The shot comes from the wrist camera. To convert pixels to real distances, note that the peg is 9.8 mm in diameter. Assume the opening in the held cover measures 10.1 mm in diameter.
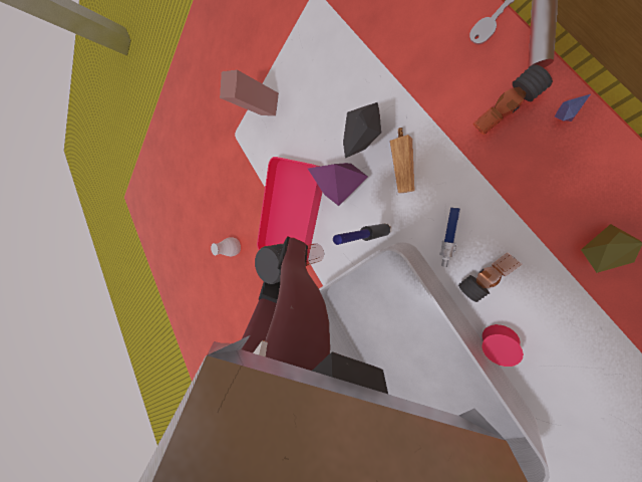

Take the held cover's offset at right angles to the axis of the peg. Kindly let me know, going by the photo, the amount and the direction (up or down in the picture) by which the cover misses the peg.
Down, 7 mm
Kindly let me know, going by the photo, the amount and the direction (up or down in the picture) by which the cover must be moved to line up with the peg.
Up, 7 mm
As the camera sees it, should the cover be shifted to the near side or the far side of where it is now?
the near side
